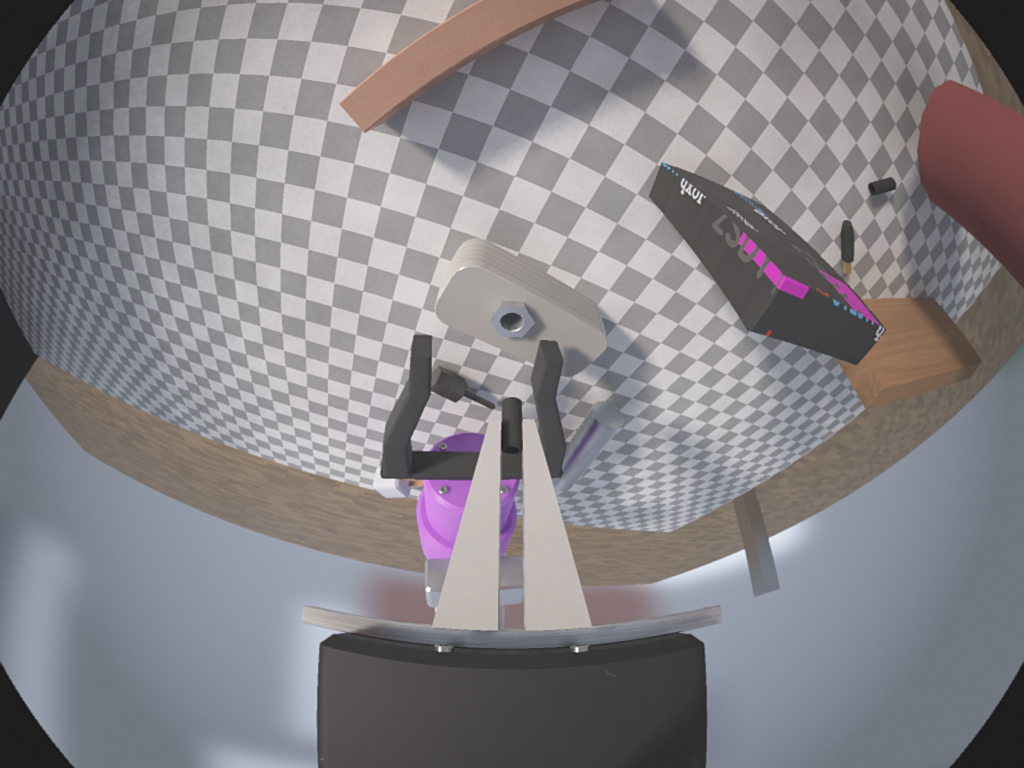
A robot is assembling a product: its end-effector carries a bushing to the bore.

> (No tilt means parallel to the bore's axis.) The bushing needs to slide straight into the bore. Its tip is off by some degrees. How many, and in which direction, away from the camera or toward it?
5 degrees, toward the camera.
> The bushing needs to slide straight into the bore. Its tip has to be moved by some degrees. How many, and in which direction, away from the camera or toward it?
5 degrees, away from the camera.
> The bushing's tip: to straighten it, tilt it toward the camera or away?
Away, by 5°.
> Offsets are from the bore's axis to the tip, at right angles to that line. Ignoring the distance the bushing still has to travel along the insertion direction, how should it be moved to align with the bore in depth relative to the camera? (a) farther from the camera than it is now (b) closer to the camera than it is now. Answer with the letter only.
b
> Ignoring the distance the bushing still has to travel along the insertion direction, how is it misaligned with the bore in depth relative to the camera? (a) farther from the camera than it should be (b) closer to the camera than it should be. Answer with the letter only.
a
